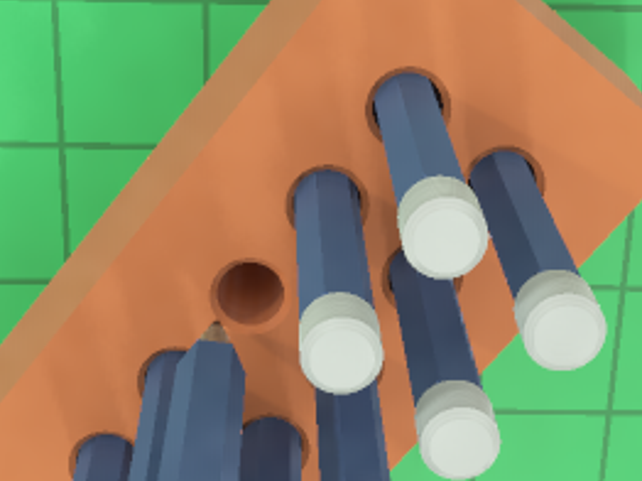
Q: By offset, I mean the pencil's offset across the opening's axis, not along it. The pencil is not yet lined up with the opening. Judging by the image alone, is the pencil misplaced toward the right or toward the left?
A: Toward the left
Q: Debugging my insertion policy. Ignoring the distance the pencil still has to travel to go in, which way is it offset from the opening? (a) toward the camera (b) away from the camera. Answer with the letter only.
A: b
